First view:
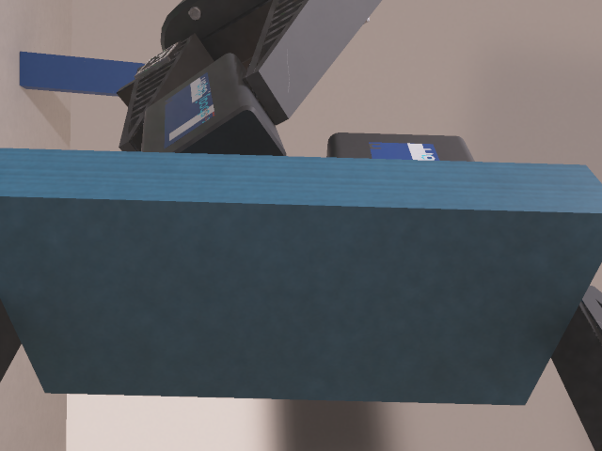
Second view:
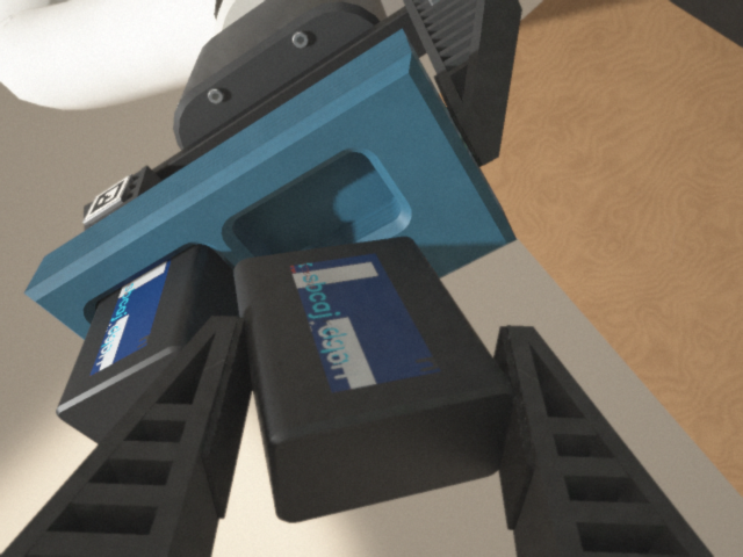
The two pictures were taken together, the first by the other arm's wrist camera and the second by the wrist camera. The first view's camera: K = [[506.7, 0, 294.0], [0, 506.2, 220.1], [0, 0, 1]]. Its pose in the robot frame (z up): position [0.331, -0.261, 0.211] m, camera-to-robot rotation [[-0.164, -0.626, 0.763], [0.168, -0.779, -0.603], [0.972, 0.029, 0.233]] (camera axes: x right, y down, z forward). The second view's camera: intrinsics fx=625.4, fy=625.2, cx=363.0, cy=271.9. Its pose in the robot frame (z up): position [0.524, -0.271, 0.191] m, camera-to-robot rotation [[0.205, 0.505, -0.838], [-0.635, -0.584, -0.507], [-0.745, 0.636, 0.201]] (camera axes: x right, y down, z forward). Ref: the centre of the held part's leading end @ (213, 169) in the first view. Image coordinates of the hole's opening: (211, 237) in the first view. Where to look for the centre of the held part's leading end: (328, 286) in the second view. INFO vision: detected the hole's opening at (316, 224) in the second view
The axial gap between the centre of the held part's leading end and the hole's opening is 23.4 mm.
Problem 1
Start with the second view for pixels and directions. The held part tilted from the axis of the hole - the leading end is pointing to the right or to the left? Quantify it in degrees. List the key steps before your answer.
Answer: Leading end at (328, 286)
30 mm back along its center line: (376, 406)
If it were straight, that would be at (333, 422)
The difference has a component of 43.2 px to the right
At about 7.17 px/mm, that's 43.2 / 7.17 = 6.0 mm
Its tail end leans asin(6.0 / 30) = 12° that way, so its leading end points to the left
=> left, 12°

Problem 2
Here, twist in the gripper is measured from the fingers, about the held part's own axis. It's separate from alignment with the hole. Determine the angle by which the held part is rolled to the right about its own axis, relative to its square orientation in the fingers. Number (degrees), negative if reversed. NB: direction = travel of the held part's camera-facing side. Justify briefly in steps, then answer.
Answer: Across its leading end, its midline runs from (241, 300) to (409, 274)
Square in the fingers, that would run from (241, 299) to (408, 275)
So it's rolled about 1° to the left
=> -1

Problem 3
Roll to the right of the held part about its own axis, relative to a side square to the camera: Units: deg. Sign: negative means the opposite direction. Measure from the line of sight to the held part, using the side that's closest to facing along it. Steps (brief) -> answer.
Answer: Across its leading end, its midline runs from (241, 300) to (409, 274)
Square to the camera, that would run from (247, 319) to (406, 255)
So it's rolled about 16° to the right
=> 16

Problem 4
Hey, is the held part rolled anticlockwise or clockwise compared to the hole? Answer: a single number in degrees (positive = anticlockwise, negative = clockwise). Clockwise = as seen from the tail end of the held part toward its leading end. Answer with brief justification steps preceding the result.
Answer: Across its leading end, its midline runs from (241, 300) to (409, 274)
Matched to the hole, that would run from (259, 334) to (398, 237)
So it's rolled about 32° clockwise
=> -32

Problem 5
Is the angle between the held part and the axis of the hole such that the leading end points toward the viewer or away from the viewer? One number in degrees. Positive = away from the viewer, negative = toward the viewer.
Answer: 4

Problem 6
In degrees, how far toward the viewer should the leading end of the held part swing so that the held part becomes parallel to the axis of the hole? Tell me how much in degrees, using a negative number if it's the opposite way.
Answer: 4

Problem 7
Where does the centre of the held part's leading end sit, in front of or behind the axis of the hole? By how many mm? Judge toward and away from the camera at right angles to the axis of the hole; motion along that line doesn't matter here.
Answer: in front, 2.2 mm

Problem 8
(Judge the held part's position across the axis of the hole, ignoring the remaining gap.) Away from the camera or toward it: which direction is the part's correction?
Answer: Away from the camera.
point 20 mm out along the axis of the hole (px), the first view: (224, 181)
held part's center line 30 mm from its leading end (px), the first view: (206, 117)
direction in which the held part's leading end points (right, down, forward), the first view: [0.20, 0.56, -0.80]
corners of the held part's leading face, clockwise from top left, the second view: (236, 261), (410, 236), (407, 309), (246, 336)
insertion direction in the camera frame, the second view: [-0.07, -0.61, 0.79]
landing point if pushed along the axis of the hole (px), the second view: (325, 215)
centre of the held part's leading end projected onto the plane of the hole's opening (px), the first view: (197, 233)
